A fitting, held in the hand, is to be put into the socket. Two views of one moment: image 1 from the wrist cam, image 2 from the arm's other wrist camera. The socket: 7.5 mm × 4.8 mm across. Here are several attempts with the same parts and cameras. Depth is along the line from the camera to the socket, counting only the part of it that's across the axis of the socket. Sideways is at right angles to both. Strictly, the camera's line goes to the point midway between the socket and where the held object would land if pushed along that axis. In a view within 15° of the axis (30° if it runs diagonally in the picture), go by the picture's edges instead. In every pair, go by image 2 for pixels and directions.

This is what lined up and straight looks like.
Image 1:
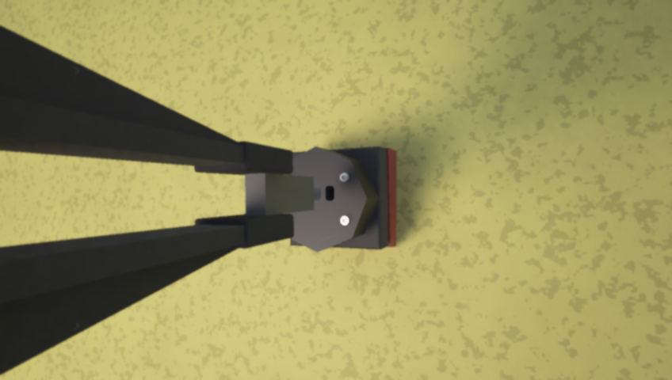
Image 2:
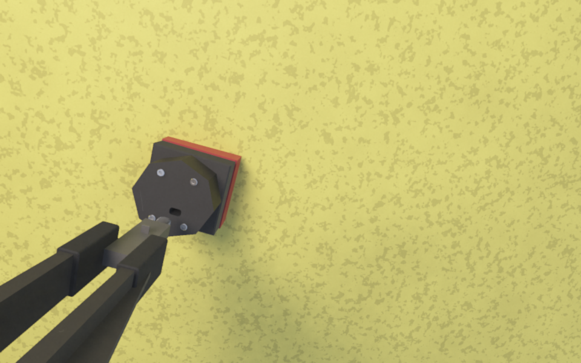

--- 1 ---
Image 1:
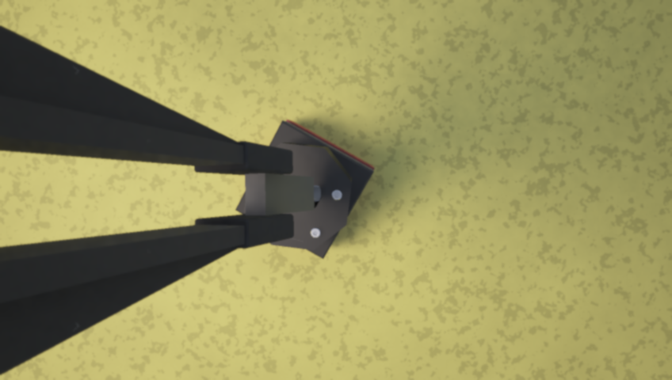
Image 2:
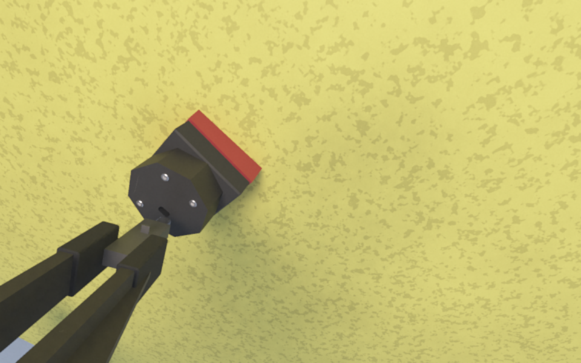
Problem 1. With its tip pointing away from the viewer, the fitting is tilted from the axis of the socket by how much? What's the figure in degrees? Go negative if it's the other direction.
21

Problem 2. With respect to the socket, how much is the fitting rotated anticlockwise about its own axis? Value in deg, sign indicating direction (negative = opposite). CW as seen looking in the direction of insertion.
32

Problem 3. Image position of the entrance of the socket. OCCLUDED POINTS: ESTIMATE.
[164, 211]

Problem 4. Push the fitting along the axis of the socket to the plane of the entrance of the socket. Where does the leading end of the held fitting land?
[169, 216]

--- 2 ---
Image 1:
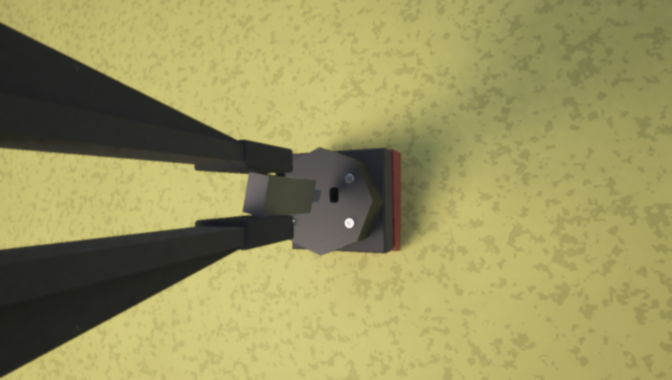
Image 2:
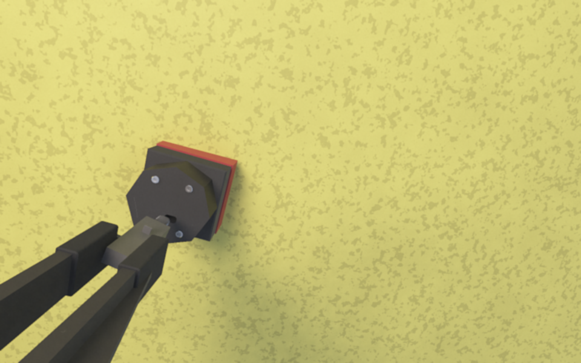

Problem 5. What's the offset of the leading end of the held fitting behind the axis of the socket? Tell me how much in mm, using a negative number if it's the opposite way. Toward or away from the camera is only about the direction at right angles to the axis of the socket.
-3.4

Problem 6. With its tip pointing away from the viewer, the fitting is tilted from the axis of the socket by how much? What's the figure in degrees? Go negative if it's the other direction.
0

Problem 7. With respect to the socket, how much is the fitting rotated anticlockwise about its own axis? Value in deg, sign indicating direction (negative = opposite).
-11

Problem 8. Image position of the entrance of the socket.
[170, 219]

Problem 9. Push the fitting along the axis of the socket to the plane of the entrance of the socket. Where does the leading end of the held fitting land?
[171, 213]
